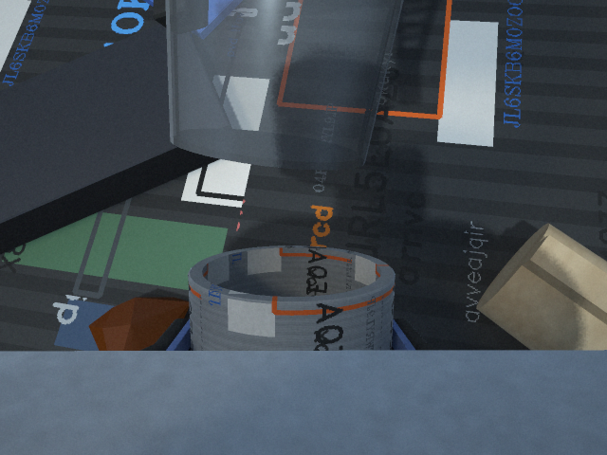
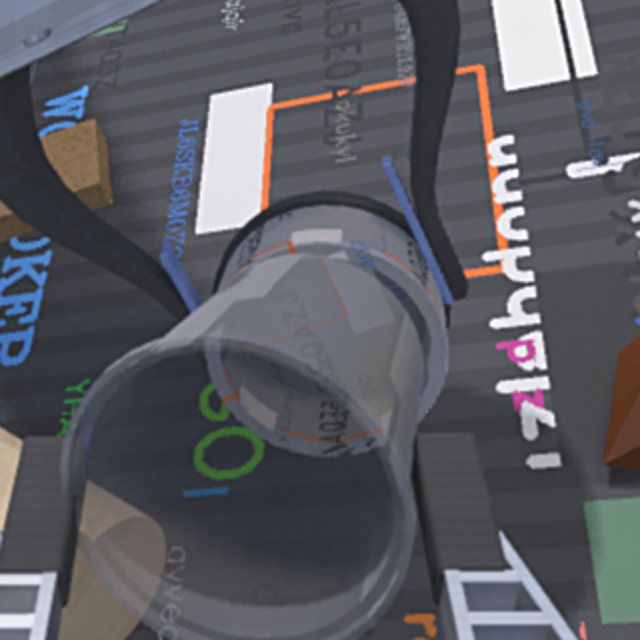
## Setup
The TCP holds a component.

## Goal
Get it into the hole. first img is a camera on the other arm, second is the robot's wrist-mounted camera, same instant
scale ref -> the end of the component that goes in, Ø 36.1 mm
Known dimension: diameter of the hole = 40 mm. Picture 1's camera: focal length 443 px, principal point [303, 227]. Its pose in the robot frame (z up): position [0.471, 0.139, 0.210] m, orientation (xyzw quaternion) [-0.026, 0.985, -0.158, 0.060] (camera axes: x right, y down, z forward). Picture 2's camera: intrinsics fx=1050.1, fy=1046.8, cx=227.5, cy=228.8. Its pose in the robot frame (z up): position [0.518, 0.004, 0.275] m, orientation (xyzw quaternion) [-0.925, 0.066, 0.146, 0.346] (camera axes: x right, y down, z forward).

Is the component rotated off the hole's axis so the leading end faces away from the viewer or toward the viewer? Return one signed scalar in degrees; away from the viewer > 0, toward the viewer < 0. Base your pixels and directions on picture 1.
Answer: +8.2

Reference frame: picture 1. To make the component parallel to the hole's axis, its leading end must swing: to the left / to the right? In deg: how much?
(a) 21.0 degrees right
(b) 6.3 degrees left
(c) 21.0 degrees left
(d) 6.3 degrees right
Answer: d

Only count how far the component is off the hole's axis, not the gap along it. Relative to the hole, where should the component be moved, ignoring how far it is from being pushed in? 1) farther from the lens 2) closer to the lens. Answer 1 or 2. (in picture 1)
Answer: 1
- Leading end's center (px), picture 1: [269, 148]
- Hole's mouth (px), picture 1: [292, 267]
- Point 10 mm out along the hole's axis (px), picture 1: [292, 224]
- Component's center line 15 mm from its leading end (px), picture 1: [278, 64]
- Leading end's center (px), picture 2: [310, 360]
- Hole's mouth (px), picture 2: [324, 354]
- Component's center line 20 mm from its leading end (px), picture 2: [280, 415]
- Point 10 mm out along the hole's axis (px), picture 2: [322, 380]
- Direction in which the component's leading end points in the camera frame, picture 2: [0.29, -0.28, 0.91]
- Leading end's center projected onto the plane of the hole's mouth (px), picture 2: [319, 291]
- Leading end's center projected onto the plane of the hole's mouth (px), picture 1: [270, 284]
